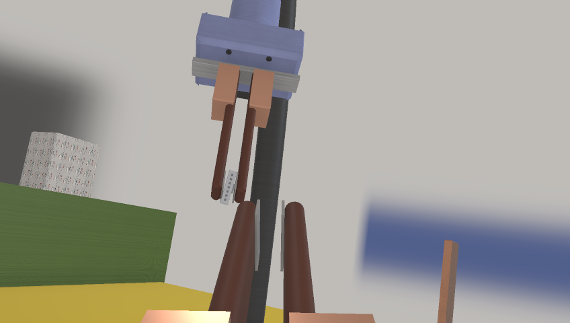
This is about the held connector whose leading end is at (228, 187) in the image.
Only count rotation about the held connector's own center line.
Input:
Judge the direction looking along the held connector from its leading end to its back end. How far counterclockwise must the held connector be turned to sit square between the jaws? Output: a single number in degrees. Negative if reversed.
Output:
7
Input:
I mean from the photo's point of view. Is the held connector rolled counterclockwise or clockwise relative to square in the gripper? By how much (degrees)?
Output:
7° clockwise
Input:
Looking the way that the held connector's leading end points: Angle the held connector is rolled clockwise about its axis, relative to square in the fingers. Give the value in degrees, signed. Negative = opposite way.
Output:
-7
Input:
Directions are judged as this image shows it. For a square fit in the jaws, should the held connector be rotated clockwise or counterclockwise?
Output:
Counterclockwise
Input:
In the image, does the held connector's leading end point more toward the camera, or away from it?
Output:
Toward
